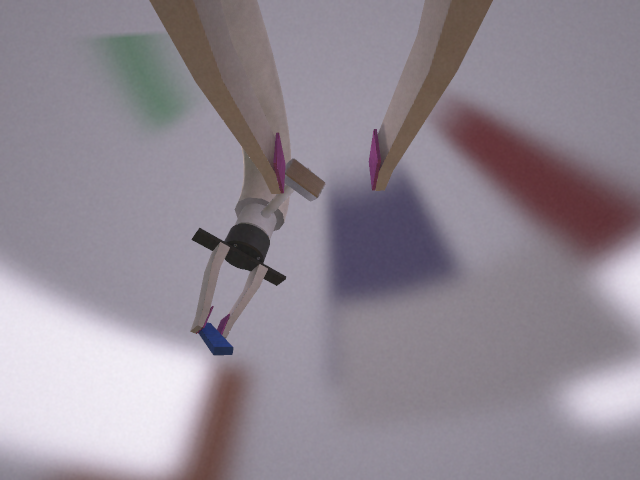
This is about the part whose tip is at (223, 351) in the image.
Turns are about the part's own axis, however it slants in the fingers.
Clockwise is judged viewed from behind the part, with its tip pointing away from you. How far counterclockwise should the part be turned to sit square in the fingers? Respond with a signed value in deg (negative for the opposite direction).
+20.2
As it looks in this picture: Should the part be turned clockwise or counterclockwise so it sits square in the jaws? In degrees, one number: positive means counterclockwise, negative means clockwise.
-20.2
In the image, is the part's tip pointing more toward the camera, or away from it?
toward
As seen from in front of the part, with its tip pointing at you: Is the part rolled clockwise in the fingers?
no
